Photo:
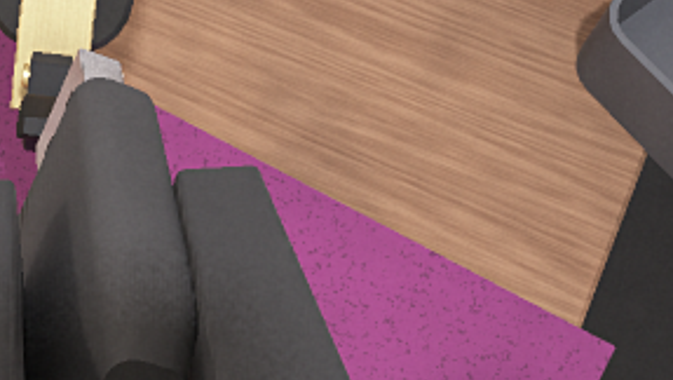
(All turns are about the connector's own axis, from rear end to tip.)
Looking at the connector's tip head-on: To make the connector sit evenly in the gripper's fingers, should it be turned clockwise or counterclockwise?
Clockwise

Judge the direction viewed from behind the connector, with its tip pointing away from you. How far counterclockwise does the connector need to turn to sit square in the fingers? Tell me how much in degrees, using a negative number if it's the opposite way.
+25
